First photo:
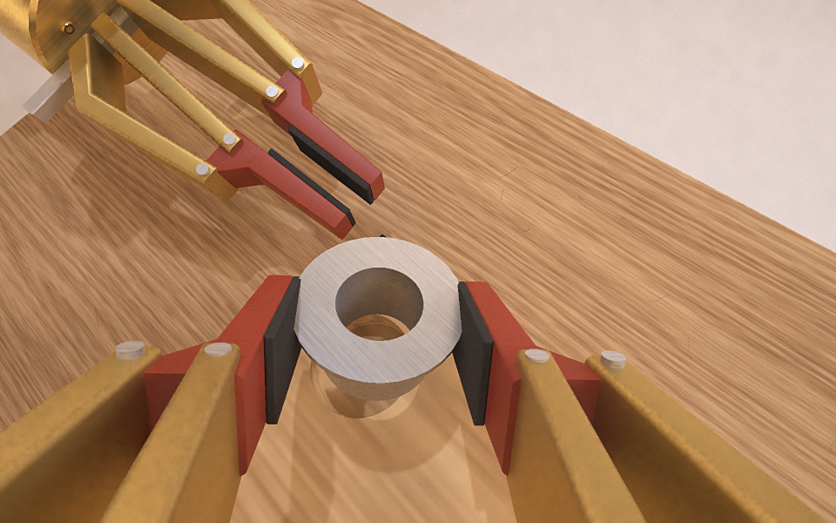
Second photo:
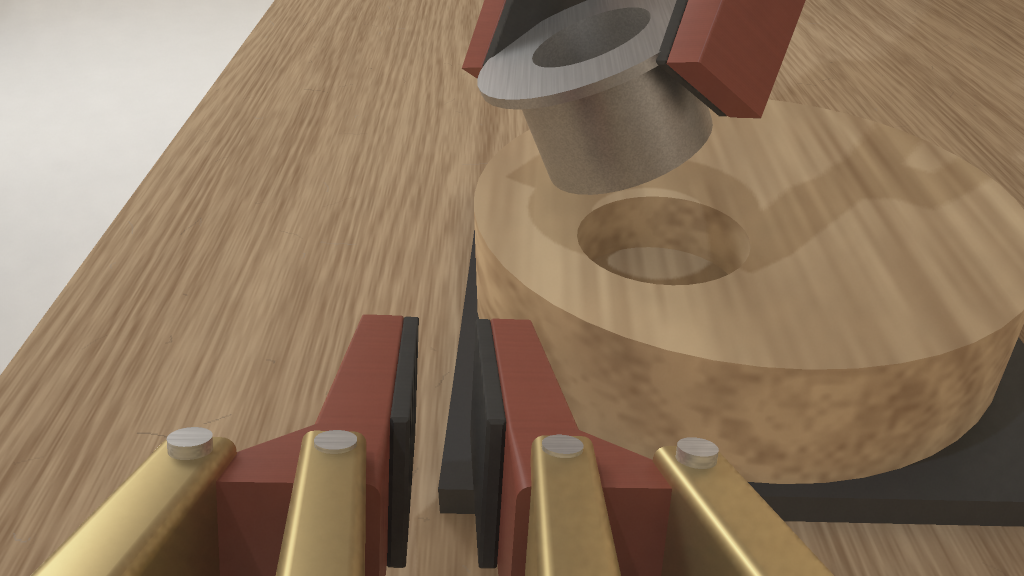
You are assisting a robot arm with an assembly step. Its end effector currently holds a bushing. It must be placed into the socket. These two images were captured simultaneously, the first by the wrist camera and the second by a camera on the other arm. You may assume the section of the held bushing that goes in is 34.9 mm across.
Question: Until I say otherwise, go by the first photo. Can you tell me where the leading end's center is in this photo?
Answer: (377, 347)
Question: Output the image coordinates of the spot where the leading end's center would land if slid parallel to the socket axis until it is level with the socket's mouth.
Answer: (389, 359)
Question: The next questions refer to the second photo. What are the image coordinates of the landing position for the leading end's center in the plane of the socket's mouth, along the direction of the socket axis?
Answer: (623, 221)
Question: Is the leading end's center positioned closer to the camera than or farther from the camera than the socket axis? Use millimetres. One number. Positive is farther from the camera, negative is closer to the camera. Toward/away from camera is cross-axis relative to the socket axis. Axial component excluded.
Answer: 6
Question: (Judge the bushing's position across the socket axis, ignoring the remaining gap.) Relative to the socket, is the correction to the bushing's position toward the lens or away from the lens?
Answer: Toward the lens
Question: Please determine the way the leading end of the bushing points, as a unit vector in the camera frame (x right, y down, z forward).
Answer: [0.37, 0.77, 0.52]
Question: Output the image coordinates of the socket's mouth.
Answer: (662, 237)
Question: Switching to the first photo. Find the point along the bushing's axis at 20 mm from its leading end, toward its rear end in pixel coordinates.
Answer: (379, 311)
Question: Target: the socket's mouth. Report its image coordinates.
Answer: (360, 363)
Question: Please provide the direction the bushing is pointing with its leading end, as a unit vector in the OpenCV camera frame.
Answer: [-0.09, 0.63, 0.77]
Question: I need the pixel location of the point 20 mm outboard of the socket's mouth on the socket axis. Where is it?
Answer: (342, 349)
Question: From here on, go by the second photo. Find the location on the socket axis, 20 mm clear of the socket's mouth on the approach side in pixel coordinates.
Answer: (672, 150)
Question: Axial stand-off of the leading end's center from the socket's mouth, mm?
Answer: 18 mm
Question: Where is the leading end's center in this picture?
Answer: (628, 146)
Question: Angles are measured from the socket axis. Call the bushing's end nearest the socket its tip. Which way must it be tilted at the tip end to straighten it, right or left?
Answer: left
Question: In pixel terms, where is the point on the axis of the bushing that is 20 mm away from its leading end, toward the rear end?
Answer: (597, 58)
